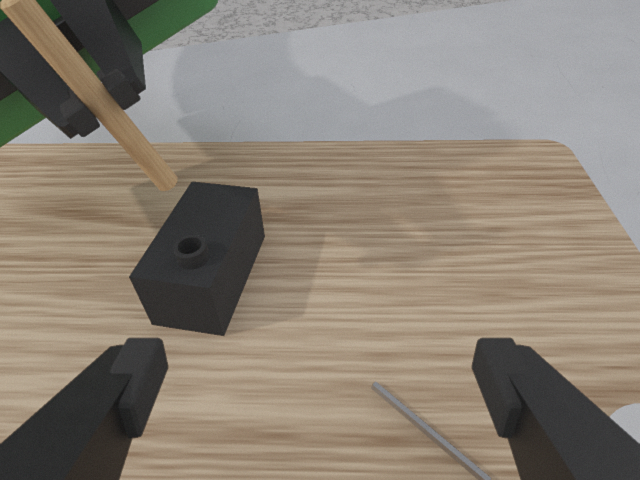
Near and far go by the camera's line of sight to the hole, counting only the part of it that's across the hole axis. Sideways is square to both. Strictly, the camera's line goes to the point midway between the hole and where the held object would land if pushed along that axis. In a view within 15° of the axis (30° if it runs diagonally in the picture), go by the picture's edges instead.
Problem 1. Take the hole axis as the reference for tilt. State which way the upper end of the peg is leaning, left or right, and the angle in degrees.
Left, 18.5 degrees

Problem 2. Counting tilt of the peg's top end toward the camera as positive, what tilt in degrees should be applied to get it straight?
-1.8°

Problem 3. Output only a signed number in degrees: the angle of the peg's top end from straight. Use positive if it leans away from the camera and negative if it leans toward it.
-1.8

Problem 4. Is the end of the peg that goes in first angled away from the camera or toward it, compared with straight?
away

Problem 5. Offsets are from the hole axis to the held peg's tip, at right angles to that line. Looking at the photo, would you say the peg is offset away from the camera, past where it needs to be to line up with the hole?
Yes

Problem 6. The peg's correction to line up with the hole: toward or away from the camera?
Toward
